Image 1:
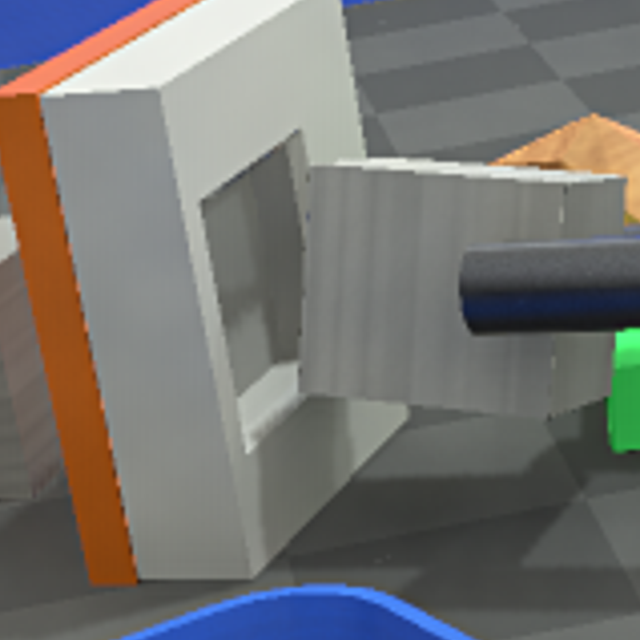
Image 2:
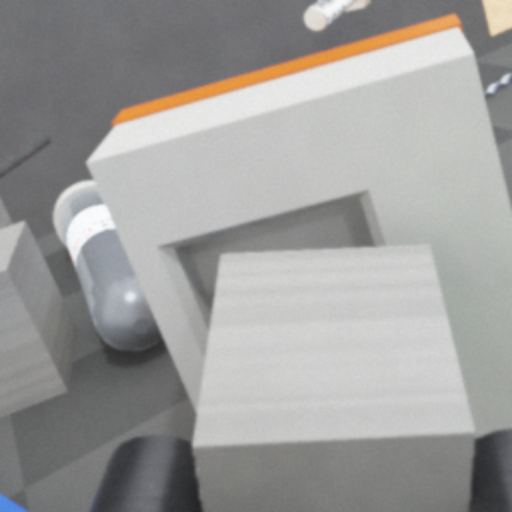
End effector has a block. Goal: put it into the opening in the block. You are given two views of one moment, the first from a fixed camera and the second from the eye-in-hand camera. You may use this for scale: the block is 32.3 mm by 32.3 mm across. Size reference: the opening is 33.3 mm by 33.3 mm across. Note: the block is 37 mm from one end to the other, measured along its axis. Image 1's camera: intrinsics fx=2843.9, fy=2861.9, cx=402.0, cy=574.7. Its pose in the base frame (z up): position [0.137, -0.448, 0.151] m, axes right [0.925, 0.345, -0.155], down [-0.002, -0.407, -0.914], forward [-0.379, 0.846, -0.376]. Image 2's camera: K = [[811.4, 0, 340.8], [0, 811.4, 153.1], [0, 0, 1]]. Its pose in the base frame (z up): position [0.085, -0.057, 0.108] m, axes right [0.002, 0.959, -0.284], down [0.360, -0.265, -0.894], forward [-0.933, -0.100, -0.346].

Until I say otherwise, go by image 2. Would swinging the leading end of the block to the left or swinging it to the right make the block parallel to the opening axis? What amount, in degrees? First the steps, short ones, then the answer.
Leading end at (328, 330)
30 mm back along its center line: (335, 481)
If it were straight, that would be at (324, 460)
The difference has a component of 12.9 px to the right
At about 7.65 px/mm, that's 12.9 / 7.65 = 1.7 mm
Its tail end leans asin(1.7 / 30) = 3° that way, so its leading end points to the left
So: 3° right
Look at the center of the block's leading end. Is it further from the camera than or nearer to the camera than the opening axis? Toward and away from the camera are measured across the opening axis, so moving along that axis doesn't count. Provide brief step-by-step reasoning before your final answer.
Image 2: leading end at (328, 330), opening at (295, 310)
Image 1: leading end at (343, 271), opening at (274, 287)
Let g be the gap along the axis, d the offset away from image 2's camera, and s the offset to the right in image 2
s ≈ 5.9 mm
In image 2 it looks 2.5 mm out along the axis: 0.53 g + 0.84 d - 0.03 s = 2.5
In image 1 it looks 10.2 mm out along the axis: 0.91 g - 0.02 d + 0.42 s = 10.2
Solving: g = 8.4 mm, d = -2.1 mm
So: nearer
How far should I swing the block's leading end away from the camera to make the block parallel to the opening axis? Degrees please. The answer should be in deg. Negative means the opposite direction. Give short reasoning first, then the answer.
Leading end at (328, 330)
30 mm back along its center line: (335, 481)
If it were straight, that would be at (324, 460)
The difference has a component of 22.1 px further from the camera
At about 6.06 px/mm, that's 22.1 / 6.06 = 3.6 mm
Its tail end leans asin(3.6 / 30) = 7° that way, so its leading end points nearer to the camera
So: +7
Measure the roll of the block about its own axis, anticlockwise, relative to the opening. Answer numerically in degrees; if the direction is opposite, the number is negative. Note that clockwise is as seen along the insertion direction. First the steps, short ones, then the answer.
Across its leading end, its midline runs from (230, 334) to (426, 325)
Matched to the opening, that would run from (235, 353) to (424, 305)
So it's rolled about 15° clockwise
So: -15
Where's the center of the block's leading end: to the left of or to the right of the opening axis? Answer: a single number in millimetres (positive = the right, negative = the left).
+5.9
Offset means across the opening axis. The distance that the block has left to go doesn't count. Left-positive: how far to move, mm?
5.9 mm
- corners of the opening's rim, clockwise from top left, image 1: (207, 211), (299, 143), (335, 356), (249, 436)
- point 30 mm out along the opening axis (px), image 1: (466, 279)
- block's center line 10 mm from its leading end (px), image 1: (408, 277)
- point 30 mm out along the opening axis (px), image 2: (282, 427)
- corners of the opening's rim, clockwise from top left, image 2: (171, 253), (360, 203), (411, 365), (236, 407)
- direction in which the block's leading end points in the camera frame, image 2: [-0.04, -0.48, 0.88]
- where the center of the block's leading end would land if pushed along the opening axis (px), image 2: (329, 302)
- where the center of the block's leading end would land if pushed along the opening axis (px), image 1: (291, 274)
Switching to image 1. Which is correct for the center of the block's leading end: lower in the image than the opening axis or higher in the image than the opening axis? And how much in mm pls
1.8 mm higher
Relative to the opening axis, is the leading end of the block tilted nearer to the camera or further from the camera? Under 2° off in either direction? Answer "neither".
nearer
